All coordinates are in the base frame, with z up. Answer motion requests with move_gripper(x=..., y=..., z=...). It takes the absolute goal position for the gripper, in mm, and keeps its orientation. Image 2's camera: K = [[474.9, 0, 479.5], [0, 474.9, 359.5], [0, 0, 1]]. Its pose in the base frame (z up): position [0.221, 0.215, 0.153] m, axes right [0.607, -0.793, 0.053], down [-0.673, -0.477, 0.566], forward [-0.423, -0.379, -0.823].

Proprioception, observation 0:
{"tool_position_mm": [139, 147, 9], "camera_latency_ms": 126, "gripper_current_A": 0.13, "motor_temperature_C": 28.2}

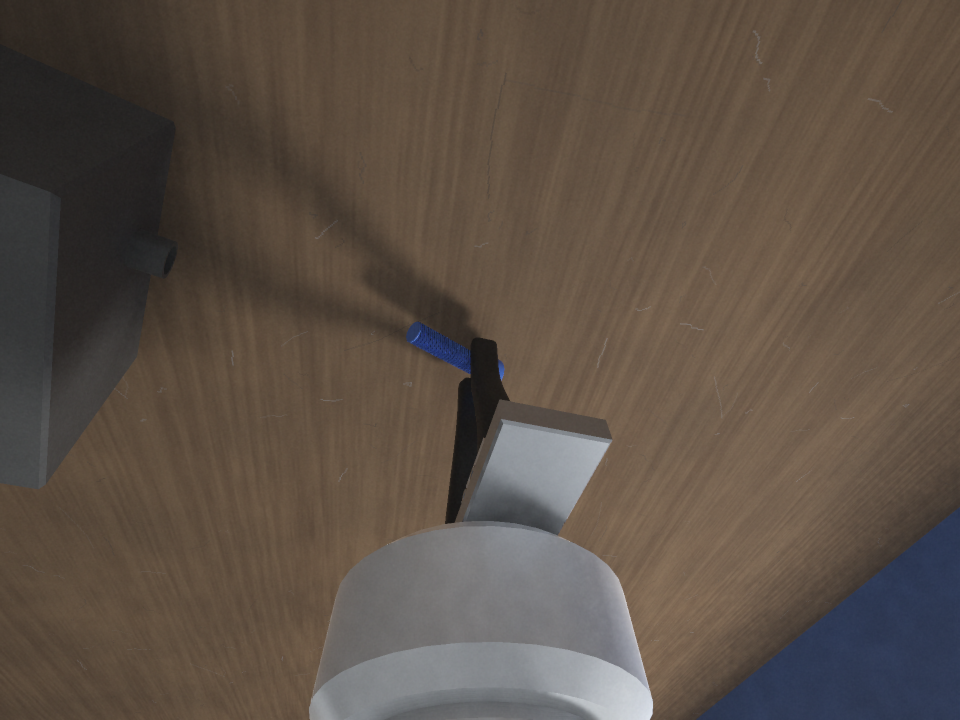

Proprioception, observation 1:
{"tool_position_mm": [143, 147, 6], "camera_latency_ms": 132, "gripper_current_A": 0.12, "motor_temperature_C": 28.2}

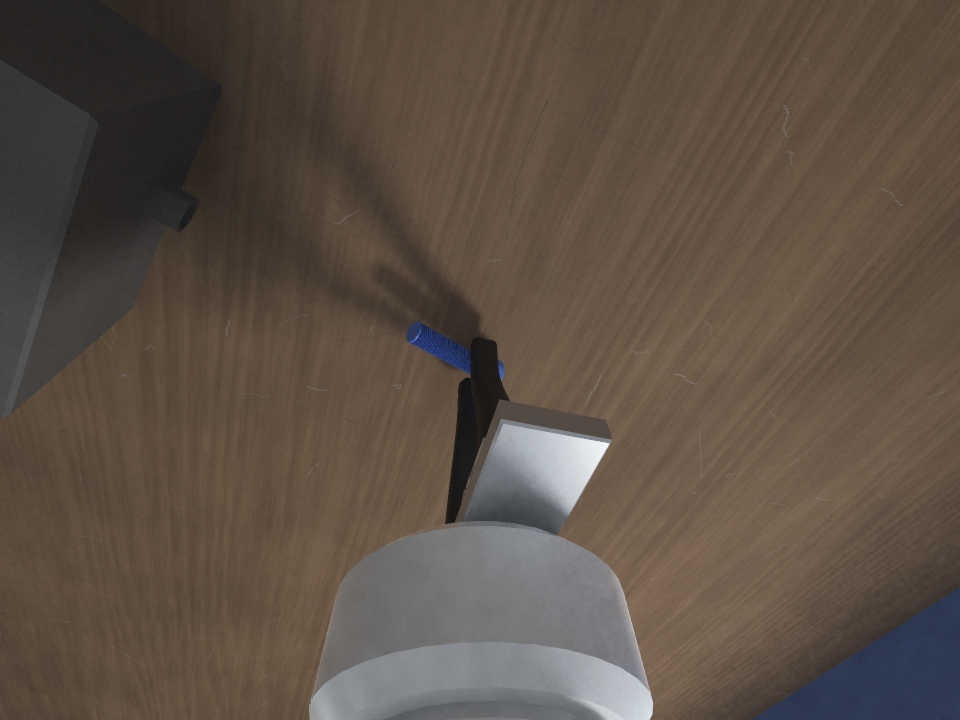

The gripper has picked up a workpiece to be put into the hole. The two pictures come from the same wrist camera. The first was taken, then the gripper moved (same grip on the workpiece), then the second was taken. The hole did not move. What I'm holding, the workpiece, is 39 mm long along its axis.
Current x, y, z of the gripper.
[143, 147, 6]
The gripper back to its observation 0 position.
move_gripper(x=139, y=147, z=9)
